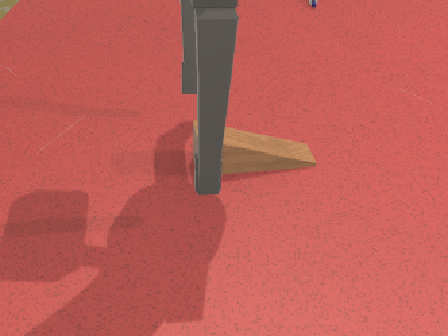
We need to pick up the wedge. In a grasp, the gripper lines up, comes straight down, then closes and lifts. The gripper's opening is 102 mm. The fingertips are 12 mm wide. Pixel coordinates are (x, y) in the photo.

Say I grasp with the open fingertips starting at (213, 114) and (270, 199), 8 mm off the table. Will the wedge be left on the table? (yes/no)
no
